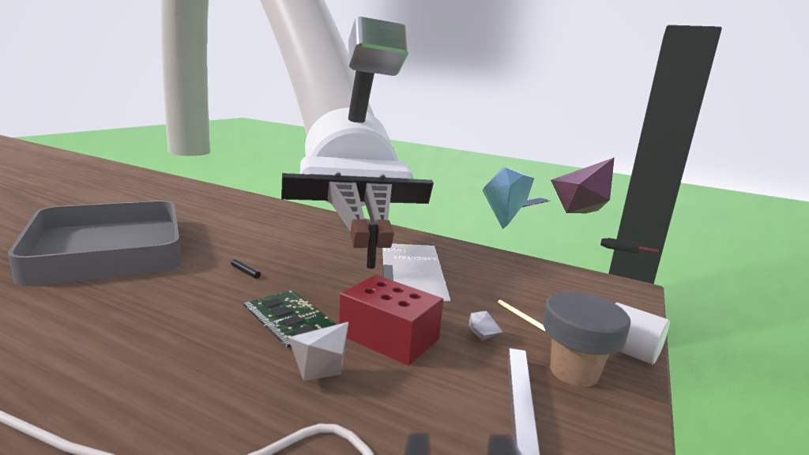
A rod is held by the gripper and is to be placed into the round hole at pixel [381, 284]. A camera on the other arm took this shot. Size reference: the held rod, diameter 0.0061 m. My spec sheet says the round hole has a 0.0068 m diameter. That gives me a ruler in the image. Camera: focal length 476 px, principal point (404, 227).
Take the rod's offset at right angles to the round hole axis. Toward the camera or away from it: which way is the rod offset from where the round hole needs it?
Away
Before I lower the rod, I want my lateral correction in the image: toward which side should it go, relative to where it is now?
The right.
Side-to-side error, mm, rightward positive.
-8 mm
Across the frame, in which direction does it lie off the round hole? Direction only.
left
